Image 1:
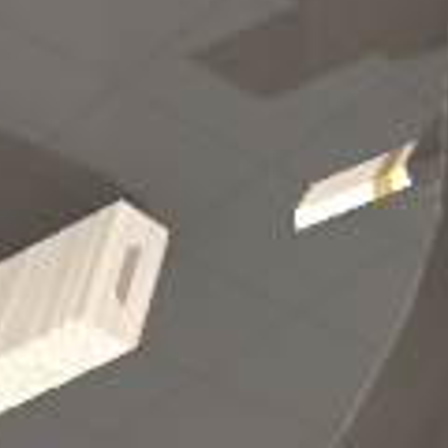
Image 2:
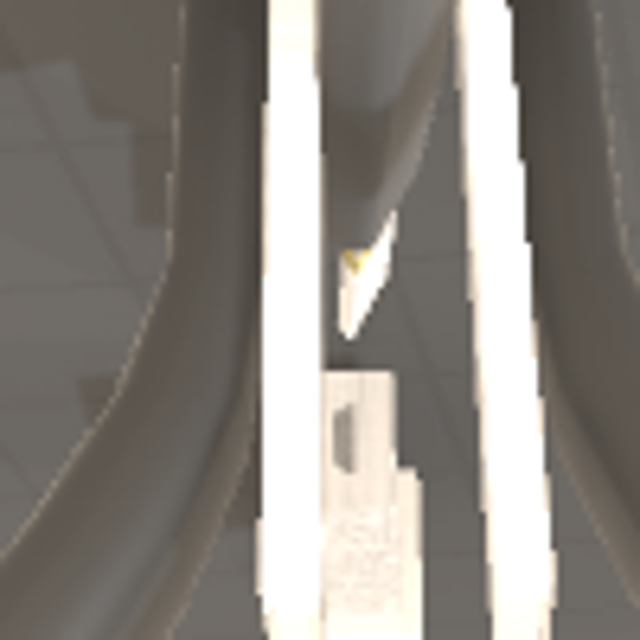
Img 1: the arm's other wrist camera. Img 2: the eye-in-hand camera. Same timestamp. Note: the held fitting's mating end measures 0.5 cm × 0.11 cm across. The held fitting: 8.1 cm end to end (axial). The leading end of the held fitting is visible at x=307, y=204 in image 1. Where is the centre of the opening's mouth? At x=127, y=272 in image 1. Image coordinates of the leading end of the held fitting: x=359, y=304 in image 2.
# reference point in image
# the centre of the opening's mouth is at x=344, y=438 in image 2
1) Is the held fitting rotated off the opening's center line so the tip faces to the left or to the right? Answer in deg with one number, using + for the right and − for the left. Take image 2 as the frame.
-5

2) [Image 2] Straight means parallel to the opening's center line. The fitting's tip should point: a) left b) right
b

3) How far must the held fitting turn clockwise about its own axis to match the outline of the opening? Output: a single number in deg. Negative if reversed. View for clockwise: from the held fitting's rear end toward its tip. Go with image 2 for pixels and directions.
-26

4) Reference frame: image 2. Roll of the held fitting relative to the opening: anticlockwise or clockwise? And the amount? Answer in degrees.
Clockwise, 26 degrees

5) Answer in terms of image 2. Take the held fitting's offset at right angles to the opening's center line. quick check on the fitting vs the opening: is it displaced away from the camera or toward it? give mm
toward the camera, 0.7 mm

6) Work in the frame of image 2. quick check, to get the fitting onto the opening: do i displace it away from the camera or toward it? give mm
away from the camera, 0.7 mm

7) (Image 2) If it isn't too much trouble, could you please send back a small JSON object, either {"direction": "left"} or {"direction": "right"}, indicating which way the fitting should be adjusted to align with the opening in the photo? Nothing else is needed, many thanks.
{"direction": "left"}
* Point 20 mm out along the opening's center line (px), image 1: x=304, y=183
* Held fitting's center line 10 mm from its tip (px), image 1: x=409, y=161
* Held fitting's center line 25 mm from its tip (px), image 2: x=388, y=47
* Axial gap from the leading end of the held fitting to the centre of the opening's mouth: 19.1 mm
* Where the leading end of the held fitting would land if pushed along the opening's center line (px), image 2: x=368, y=447
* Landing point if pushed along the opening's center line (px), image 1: x=137, y=287

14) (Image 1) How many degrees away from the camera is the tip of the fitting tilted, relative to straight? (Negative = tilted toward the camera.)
-3°

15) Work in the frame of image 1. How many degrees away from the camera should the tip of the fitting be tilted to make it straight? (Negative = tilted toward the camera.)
3°
